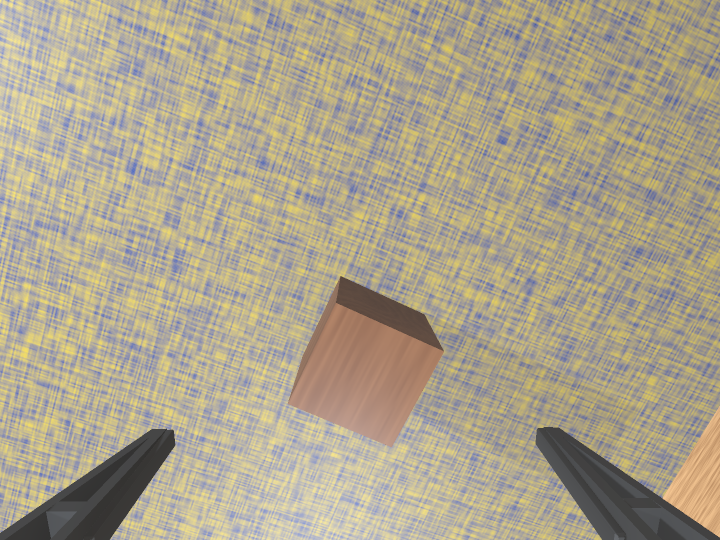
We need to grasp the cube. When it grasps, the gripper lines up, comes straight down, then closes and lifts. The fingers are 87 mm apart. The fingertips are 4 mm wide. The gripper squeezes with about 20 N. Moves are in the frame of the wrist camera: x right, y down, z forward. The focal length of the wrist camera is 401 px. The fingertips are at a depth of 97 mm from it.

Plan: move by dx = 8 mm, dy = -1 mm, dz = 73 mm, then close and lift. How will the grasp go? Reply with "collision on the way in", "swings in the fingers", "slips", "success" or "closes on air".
success
